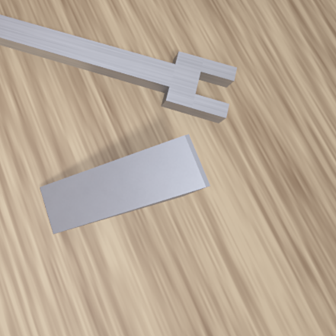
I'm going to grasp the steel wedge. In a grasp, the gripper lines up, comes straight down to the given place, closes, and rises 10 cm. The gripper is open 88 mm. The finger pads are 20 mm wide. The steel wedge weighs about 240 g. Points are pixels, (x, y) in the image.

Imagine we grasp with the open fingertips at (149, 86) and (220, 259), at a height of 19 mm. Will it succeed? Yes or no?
Yes
